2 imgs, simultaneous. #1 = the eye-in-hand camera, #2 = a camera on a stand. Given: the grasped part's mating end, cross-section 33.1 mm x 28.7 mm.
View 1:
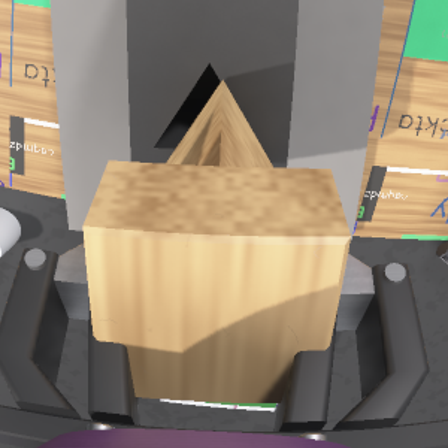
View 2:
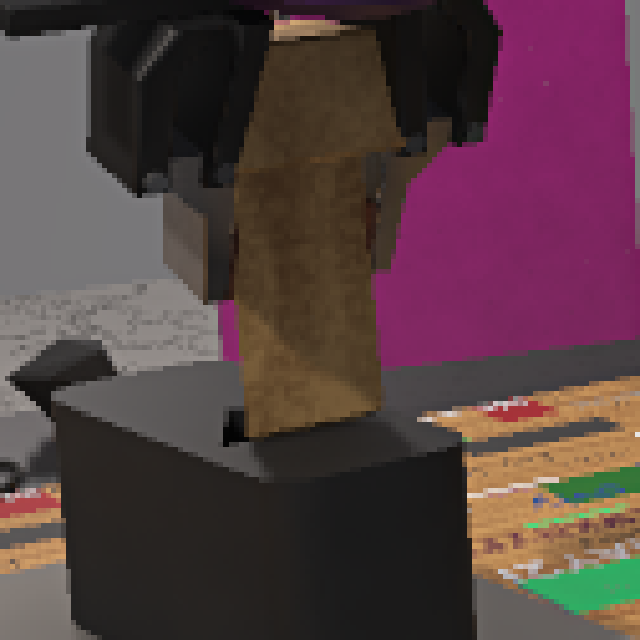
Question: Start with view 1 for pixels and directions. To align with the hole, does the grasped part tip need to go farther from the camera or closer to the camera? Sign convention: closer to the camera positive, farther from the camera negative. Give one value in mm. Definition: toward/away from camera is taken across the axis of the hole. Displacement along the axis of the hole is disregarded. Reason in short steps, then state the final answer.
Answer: View 1: leading end at (220, 136), hole at (208, 122)
View 2: leading end at (295, 421), hole at (269, 423)
Let g be the gap along the axis, d the offset away from view 1's camera, and s the offset to the right in view 1
s ≈ 4.0 mm
In view 1 it looks 4.0 mm out along the axis: 0.45 g + 0.89 d - 0.02 s = 4.0
In view 2 it looks 0.1 mm out along the axis: 0.97 g - 0.21 d + 0.11 s = 0.1
Solving: g = 0.6 mm, d = 4.3 mm
Answer: 4.3
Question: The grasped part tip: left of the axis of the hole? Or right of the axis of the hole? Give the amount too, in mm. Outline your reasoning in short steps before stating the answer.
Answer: Leading end at (220, 136), hole at (208, 122)
Gap along the axis ≈ 0.6 mm
Pushed straight in, it lands at (220, 135)
Its miss has a component of 13.4 px right
Scale that way ≈ 3.31 px/mm
Offset = 13.4 / 3.31 = 4.0 mm
Answer: 4.0 mm right
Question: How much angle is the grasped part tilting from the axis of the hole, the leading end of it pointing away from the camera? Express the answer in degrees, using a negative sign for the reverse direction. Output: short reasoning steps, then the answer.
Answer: Leading end at (220, 136)
50 mm back along its center line: (216, 232)
If it were straight, that would be at (216, 236)
The difference has a component of 4.4 px closer to the camera
At about 3.4 px/mm, that's 4.4 / 3.4 = 1.3 mm
Its rear end leans asin(1.3 / 50) = 1° that way, so its leading end points farther from the camera
Answer: 1
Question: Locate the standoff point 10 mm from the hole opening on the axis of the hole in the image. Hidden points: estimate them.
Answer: (206, 137)
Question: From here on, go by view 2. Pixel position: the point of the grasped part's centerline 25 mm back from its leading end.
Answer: (284, 306)
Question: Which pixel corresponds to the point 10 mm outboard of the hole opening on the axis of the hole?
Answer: (265, 378)
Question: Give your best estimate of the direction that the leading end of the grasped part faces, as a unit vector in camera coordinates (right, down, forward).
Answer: [0.08, 0.98, 0.17]
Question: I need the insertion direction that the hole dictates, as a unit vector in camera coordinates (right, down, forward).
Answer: [0.07, 0.98, 0.19]
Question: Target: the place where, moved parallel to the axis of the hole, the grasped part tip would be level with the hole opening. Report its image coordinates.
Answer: (295, 423)
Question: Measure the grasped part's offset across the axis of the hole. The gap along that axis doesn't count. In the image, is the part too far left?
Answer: No
